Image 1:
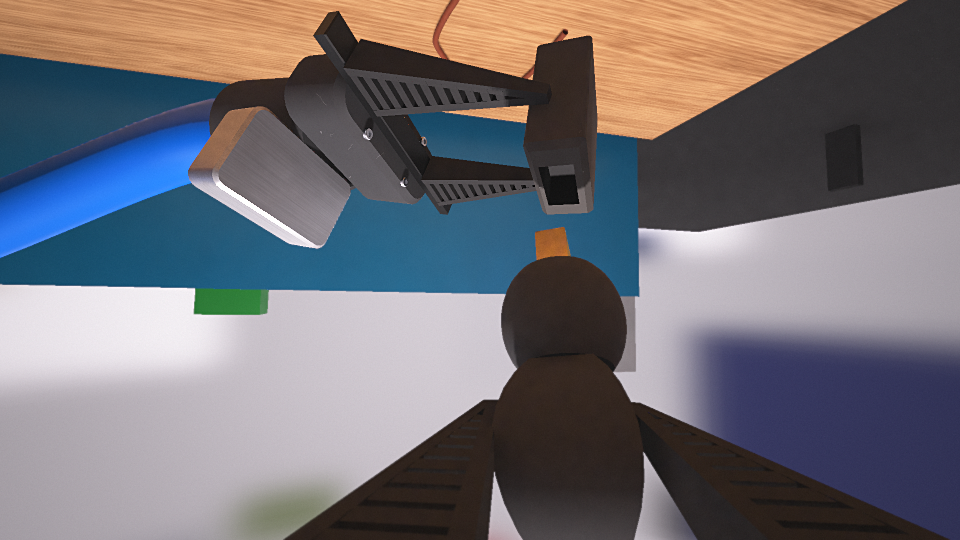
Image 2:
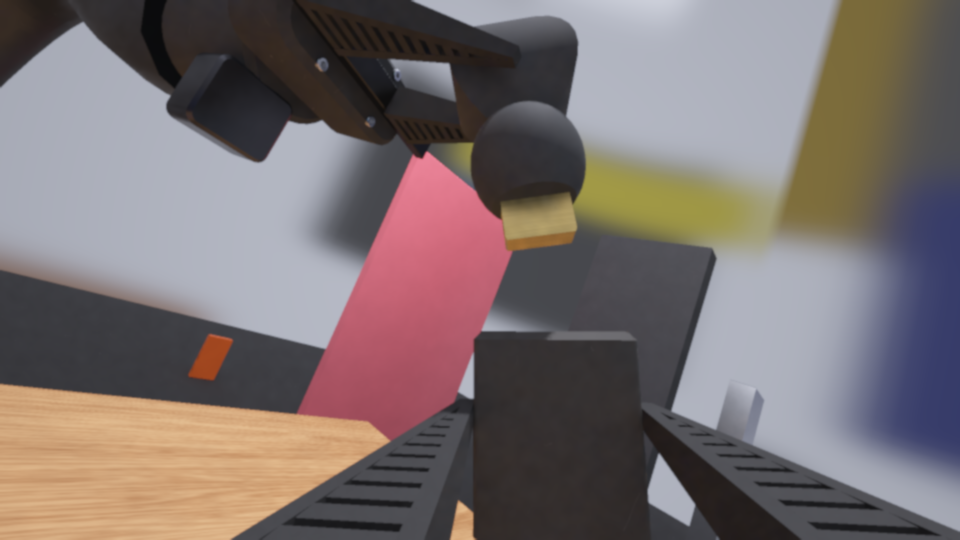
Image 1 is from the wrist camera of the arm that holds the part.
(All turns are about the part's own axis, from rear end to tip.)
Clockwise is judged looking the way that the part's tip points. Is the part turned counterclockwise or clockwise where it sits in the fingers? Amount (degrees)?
13 deg counterclockwise
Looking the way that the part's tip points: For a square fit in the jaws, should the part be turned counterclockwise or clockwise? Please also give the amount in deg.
13 deg clockwise
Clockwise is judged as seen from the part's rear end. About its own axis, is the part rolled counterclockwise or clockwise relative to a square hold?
counterclockwise
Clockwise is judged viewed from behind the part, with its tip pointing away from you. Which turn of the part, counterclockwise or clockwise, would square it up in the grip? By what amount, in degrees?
13 deg clockwise
